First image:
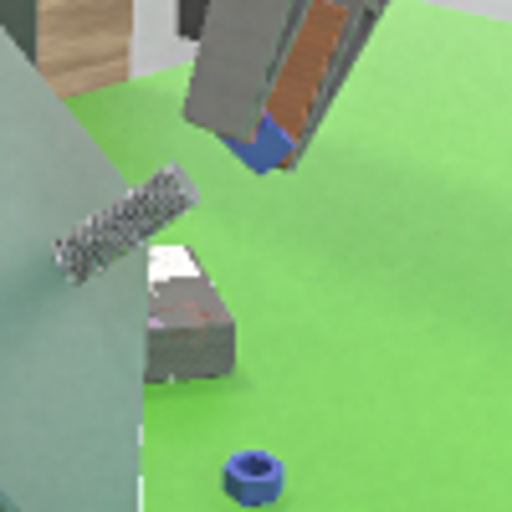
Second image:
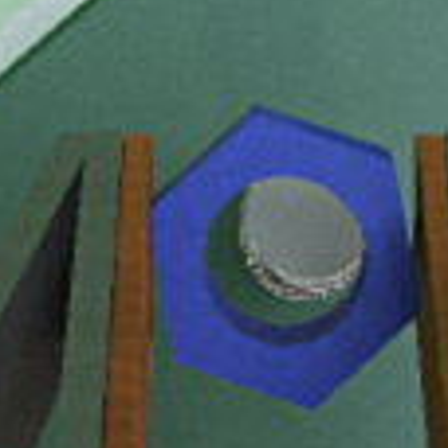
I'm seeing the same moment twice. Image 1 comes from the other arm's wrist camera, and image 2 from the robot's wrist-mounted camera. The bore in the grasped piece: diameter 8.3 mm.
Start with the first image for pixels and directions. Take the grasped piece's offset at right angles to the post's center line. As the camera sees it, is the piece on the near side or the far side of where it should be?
the far side

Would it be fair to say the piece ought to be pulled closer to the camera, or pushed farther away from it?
pulled

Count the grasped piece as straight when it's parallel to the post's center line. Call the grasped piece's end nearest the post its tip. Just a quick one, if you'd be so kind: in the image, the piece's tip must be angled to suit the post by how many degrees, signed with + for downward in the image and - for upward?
-9°

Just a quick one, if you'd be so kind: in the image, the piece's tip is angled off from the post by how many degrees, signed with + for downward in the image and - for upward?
+9°

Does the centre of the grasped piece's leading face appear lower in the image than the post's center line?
no

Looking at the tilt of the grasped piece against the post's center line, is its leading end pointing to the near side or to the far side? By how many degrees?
near side, 5°
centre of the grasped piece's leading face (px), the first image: (228, 142)
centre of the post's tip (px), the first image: (186, 182)
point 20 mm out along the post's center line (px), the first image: (297, 106)
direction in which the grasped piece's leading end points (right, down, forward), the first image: [-0.71, 0.69, 0.10]
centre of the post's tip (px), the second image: (311, 211)
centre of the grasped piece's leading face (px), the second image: (284, 243)
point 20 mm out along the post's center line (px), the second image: (321, 183)
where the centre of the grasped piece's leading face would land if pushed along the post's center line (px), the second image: (282, 252)
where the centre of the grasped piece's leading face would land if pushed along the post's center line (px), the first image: (184, 172)
